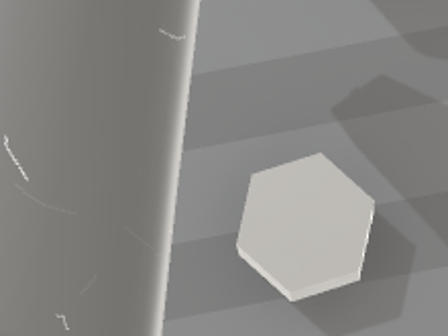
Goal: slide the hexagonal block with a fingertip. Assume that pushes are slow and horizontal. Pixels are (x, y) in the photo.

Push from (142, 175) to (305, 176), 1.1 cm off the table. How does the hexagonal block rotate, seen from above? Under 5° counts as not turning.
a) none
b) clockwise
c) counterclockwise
b

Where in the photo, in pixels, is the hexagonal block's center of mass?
(305, 228)
